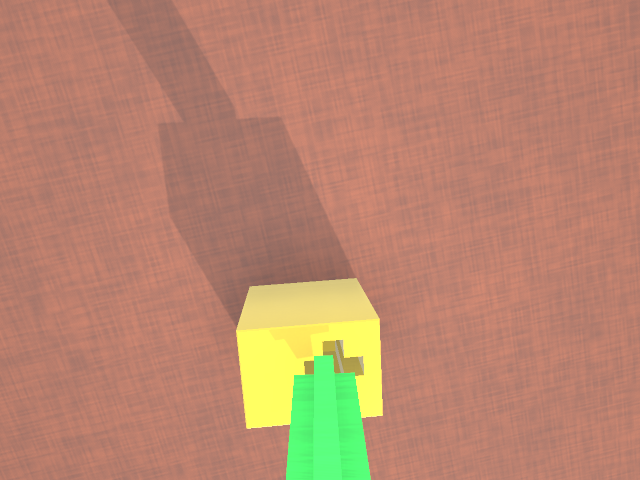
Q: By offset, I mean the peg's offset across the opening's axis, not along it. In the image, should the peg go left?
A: No
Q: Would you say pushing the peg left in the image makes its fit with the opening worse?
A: Yes
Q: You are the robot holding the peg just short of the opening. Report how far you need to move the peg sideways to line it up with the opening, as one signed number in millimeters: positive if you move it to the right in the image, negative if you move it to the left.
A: +4.2 mm
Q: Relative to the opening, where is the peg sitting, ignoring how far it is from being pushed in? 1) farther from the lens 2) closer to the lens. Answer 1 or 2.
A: 2
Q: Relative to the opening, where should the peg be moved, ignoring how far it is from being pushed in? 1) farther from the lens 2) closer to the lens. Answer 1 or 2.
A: 1
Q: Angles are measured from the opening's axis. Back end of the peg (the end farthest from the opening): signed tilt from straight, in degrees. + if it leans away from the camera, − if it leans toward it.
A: 6°
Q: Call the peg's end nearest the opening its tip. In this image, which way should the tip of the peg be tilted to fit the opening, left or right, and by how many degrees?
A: Left, 5 degrees
